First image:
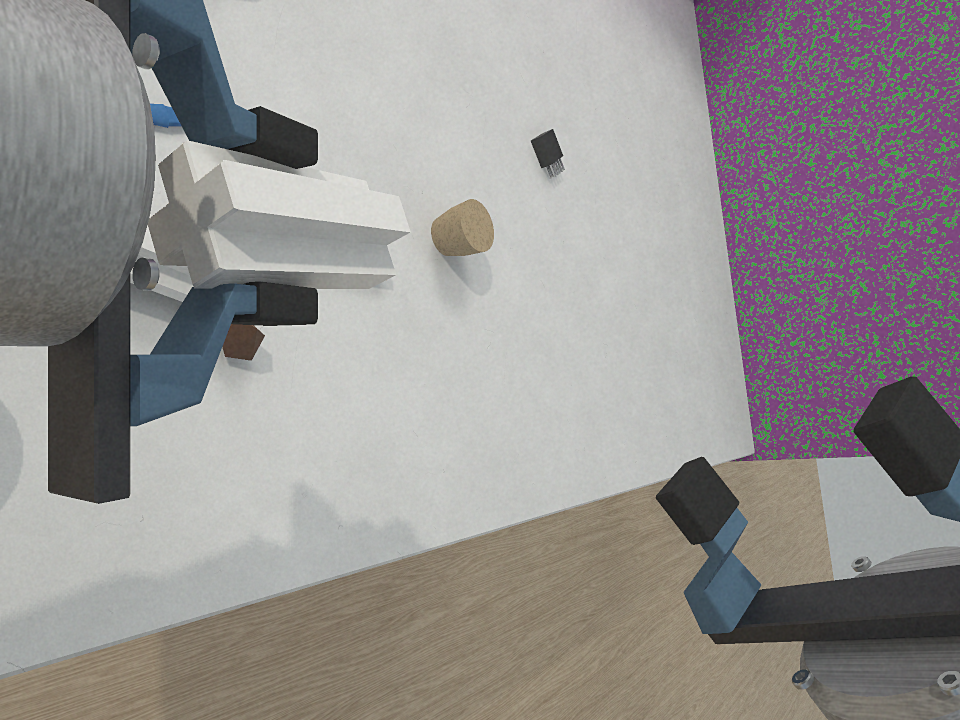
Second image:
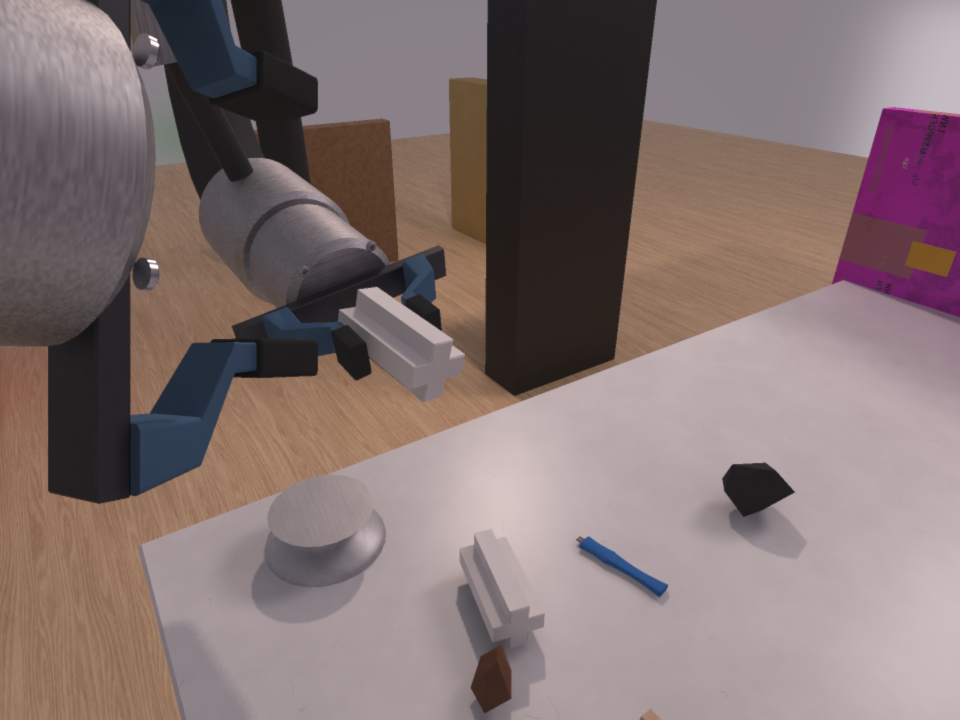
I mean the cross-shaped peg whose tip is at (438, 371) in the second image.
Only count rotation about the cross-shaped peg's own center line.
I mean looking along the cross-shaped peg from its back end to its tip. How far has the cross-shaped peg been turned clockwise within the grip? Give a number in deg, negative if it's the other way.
-18
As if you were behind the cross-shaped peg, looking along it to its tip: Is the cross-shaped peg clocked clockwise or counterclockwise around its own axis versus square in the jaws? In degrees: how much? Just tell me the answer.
counterclockwise, 18 degrees
